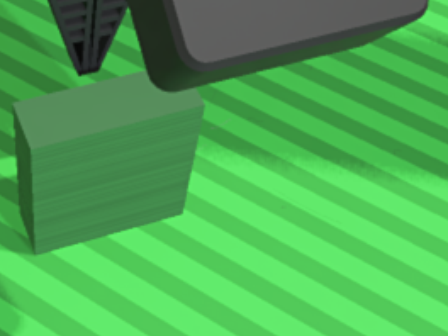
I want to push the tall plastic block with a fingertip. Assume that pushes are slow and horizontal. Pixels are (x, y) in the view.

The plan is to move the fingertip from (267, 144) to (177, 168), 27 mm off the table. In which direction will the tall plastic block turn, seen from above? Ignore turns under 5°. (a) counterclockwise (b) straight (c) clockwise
b
